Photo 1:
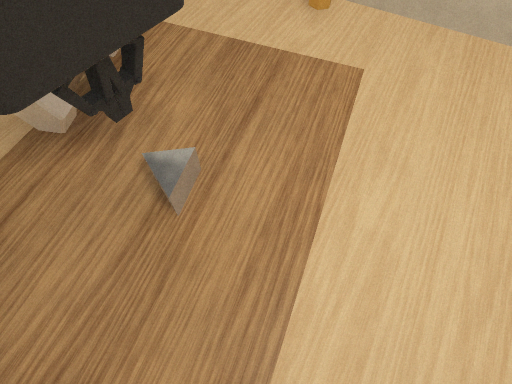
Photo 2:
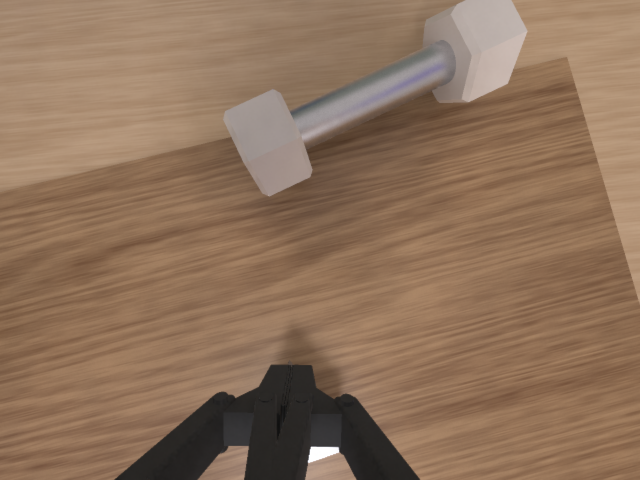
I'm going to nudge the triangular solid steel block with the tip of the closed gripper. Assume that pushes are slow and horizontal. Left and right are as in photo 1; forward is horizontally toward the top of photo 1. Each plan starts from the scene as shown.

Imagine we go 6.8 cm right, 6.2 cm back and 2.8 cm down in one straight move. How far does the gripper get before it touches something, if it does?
All the way

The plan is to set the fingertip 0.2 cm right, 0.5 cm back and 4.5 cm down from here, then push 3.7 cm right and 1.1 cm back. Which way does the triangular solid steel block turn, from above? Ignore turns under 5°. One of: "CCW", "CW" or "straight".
CW

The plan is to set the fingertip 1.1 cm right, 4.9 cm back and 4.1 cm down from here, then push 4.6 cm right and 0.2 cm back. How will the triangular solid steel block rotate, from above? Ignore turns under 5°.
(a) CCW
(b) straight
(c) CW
a
